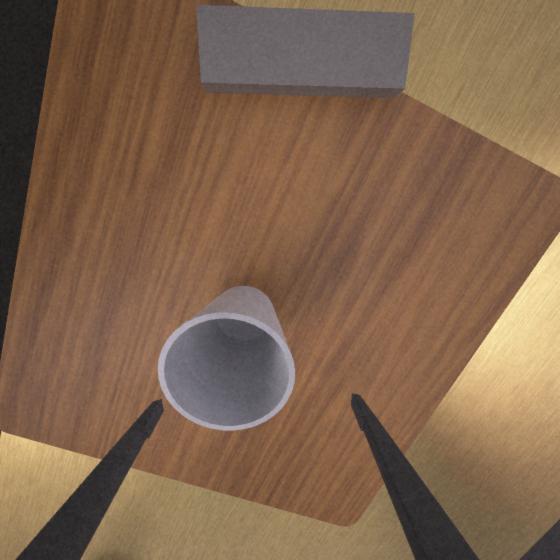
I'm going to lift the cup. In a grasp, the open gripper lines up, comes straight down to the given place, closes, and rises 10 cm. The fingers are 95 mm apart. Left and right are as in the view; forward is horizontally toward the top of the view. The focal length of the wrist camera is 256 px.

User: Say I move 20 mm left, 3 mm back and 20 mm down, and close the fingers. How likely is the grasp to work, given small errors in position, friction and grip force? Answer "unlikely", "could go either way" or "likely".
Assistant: could go either way
